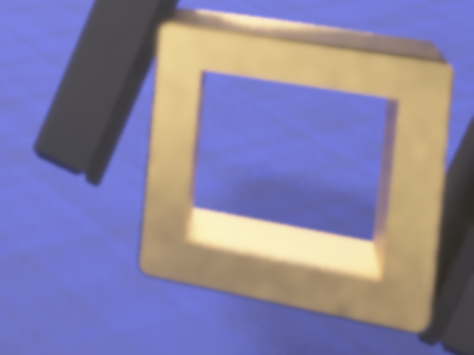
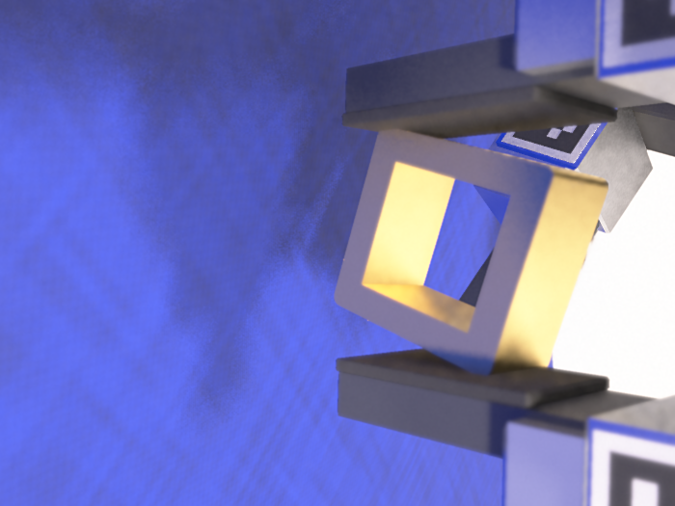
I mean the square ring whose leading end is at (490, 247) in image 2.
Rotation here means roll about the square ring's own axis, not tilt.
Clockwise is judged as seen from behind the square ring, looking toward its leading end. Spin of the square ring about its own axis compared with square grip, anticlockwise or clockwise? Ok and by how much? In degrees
clockwise, 16°

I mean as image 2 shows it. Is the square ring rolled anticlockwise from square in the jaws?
no

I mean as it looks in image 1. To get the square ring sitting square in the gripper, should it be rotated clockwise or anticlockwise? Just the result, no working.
clockwise

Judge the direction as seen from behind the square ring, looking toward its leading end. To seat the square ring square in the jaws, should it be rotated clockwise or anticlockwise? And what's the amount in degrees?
anticlockwise, 16°
